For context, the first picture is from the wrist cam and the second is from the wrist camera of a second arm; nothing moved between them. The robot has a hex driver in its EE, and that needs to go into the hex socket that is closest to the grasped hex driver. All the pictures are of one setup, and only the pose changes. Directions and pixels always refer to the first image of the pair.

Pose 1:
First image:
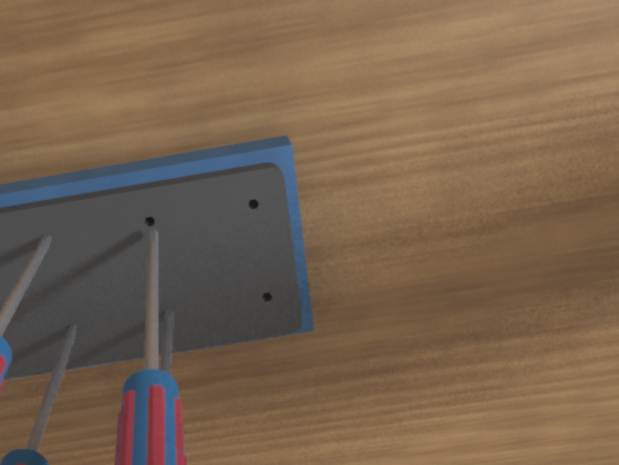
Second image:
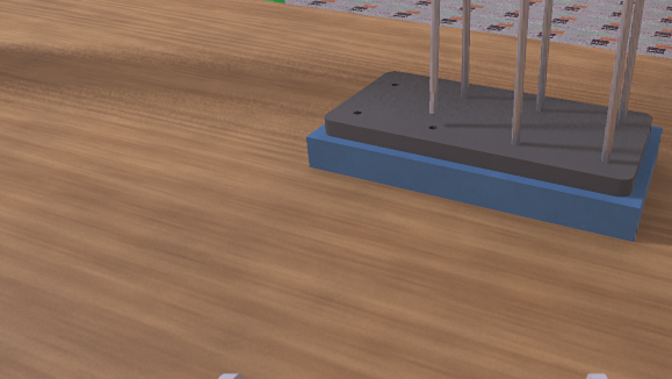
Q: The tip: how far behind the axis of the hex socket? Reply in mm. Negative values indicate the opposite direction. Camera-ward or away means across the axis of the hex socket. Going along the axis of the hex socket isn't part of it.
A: 2.1

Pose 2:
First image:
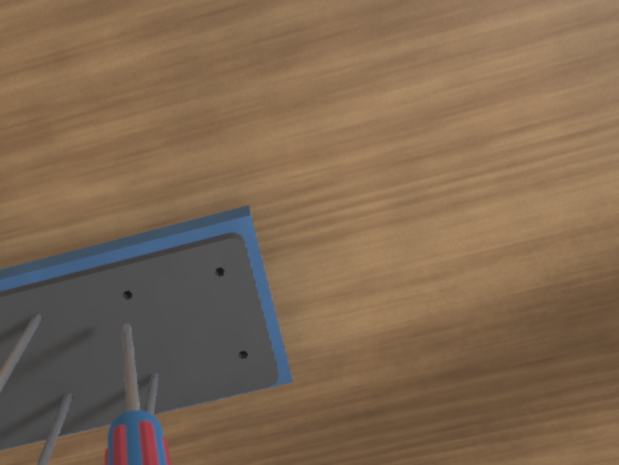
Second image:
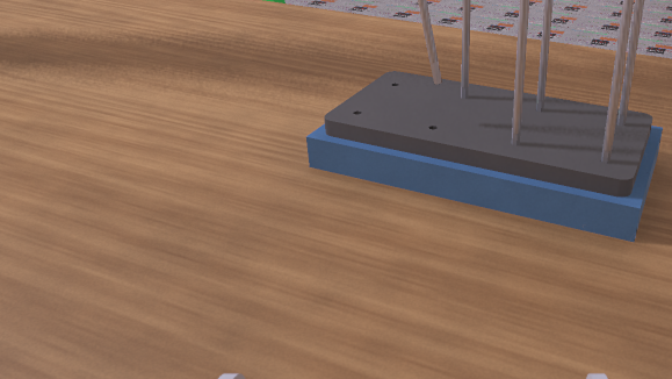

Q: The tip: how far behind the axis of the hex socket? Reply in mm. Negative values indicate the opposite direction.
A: 4.7
